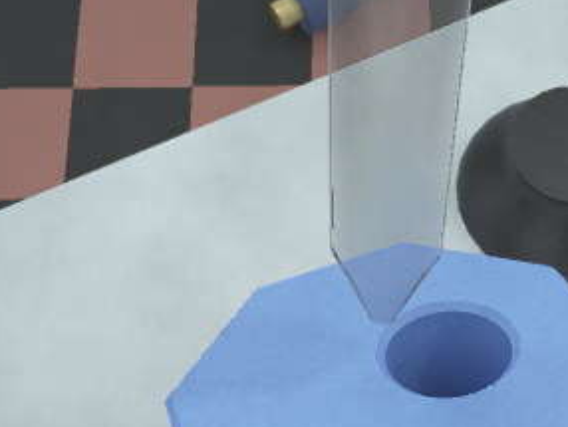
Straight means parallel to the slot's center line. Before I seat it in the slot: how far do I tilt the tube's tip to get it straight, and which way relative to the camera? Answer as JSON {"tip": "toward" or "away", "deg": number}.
{"tip": "toward", "deg": 5}

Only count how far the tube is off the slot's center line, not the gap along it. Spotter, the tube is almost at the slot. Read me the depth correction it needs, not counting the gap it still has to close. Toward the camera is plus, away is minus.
+1 mm

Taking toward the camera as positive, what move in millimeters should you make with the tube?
1 mm

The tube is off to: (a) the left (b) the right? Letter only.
a

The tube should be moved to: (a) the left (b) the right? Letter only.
b

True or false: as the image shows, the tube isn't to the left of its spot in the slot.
False

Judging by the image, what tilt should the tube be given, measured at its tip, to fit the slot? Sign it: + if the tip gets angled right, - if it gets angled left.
9°

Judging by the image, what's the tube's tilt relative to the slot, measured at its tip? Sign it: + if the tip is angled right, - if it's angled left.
-9°

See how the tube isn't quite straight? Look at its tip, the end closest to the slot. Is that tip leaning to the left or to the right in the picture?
Left
